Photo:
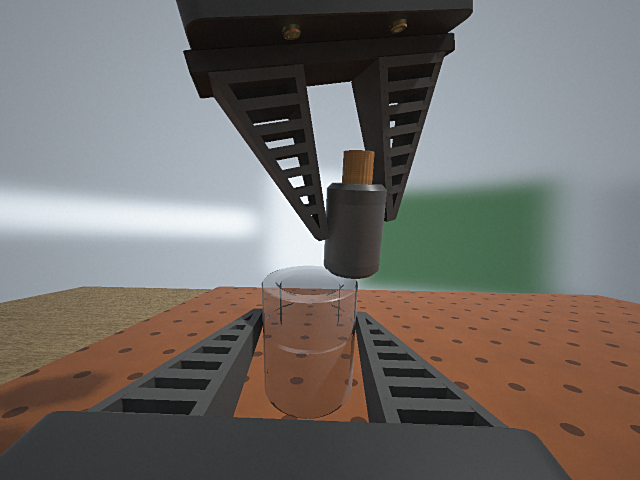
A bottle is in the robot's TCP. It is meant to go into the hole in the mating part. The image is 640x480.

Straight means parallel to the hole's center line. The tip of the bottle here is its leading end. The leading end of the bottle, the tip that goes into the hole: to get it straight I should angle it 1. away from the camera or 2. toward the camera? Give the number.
2

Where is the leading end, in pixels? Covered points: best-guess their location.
(350, 269)

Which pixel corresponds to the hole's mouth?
(310, 280)

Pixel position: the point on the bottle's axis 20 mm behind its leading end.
(353, 224)

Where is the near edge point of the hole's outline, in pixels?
(307, 293)

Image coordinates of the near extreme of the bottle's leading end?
(352, 278)

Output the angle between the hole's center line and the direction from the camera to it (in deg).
68

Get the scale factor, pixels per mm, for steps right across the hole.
2.3

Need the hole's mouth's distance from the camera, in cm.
10.7 cm

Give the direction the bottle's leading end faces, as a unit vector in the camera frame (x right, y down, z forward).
[-0.04, 0.97, 0.25]

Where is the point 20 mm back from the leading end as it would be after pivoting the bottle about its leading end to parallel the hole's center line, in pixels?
(353, 224)

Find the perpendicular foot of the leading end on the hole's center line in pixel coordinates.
(310, 270)

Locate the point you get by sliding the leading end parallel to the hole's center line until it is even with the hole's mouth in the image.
(350, 278)
